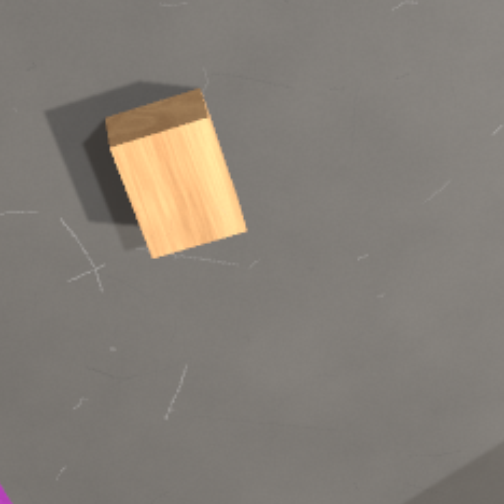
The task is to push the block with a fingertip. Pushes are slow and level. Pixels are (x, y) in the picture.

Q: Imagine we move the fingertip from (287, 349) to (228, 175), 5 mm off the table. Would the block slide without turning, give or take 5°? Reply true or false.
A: false
